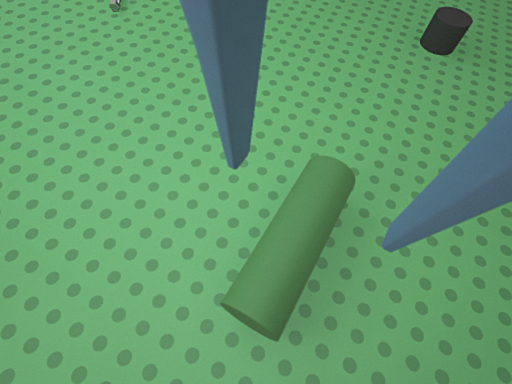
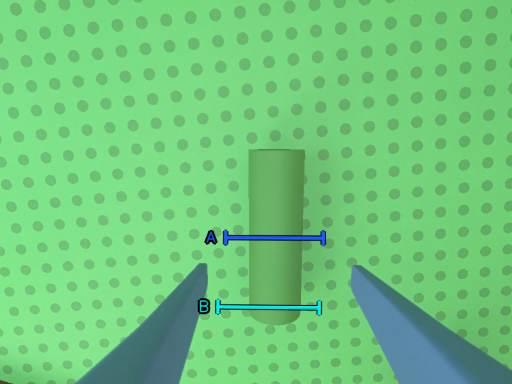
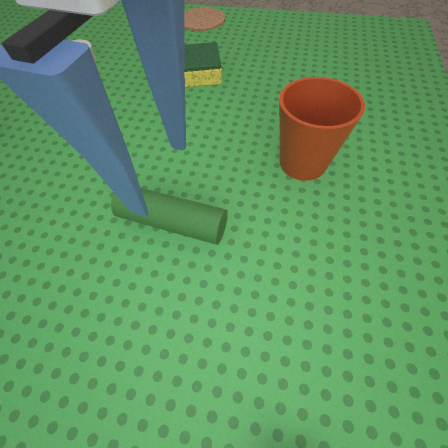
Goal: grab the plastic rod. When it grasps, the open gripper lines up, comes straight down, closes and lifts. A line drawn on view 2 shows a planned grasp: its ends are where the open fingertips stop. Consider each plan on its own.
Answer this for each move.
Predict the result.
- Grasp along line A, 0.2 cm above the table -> It's held firmly, and lifts cleanly.
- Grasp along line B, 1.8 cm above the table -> It's held firmly, and lifts cleanly.
